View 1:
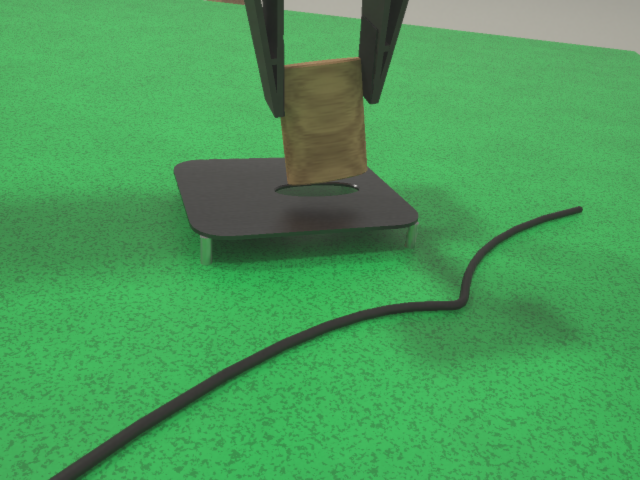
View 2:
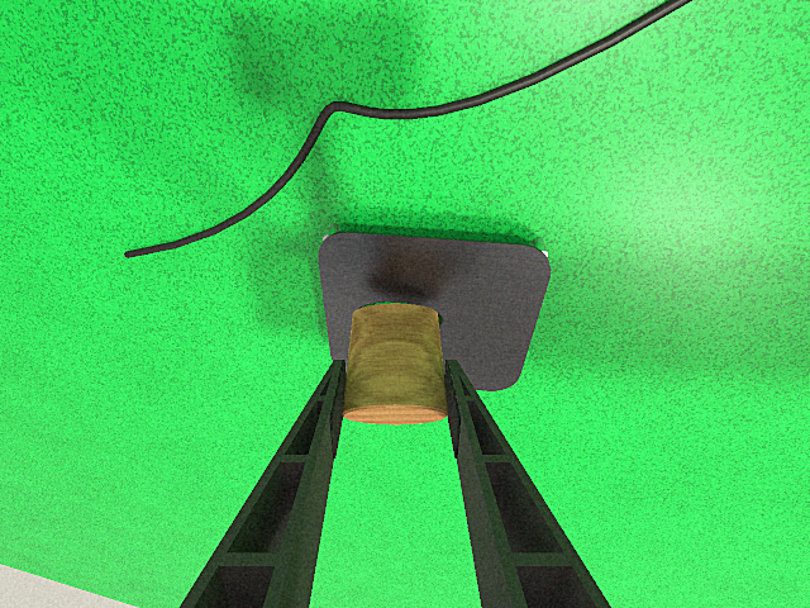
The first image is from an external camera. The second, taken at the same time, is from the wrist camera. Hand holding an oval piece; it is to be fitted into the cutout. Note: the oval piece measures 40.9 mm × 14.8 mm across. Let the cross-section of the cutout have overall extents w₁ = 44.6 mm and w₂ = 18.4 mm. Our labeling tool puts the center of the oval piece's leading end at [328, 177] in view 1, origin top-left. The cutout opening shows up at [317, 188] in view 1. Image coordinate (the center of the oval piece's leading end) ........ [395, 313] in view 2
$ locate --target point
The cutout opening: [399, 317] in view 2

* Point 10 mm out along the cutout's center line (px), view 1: [319, 170]
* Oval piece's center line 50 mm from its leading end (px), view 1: [319, 72]
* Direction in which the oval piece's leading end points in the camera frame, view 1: [0.09, 0.93, 0.37]
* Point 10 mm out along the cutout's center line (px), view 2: [396, 330]
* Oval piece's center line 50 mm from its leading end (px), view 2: [395, 406]
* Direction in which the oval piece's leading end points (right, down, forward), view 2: [0.00, -0.71, 0.70]
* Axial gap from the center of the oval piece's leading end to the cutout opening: 10.0 mm
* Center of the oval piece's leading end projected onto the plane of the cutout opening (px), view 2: [397, 300]
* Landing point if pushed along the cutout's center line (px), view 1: [326, 197]
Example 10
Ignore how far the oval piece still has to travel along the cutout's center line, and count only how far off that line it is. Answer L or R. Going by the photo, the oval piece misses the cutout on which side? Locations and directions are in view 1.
R
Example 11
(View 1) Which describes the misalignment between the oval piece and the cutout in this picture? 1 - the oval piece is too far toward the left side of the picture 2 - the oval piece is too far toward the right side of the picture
2
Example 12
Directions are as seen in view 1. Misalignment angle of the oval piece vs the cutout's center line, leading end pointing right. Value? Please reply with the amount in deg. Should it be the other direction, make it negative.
10
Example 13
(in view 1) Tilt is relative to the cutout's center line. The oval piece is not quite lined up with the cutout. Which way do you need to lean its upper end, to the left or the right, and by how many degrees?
To the right, 10°
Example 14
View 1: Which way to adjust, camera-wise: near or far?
Far.
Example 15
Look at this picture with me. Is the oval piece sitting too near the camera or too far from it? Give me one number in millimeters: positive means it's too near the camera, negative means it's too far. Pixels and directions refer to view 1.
+9.9 mm
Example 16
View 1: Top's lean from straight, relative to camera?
4° away from the camera.
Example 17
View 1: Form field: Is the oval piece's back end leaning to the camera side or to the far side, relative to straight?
The back end leans 4° to the far side.
